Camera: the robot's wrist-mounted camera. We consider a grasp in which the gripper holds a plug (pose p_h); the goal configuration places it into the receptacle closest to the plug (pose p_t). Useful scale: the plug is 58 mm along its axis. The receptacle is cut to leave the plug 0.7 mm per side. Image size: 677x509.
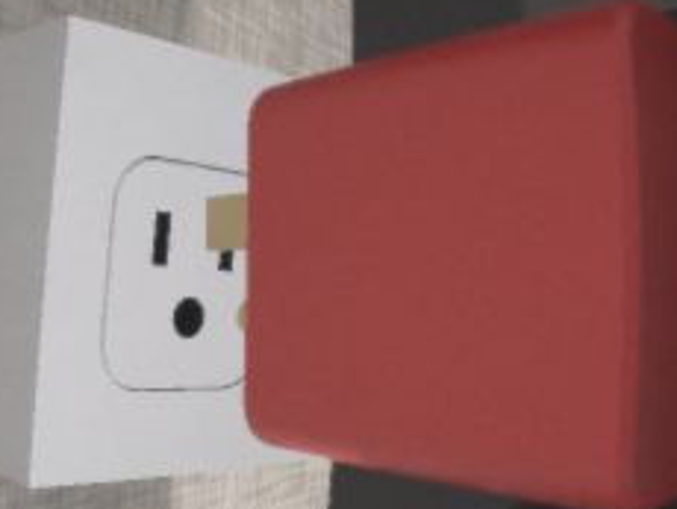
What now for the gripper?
Swing the plug's back end 3 degrees down in the image and 6 degrees away from the camera, pivoting on its tip. Roll it 2 degrees clockwise, as seen from its back end. Shift the plug 2 mm down in the image and 8 mm away from the camera. Then slide it straight in.
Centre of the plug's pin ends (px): (250, 269)
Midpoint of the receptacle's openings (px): (192, 277)
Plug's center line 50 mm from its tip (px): (620, 260)
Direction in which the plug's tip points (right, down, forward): [-0.51, 0.03, 0.86]
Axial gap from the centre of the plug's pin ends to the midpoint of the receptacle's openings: 20 mm
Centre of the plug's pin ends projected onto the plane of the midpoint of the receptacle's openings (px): (148, 261)
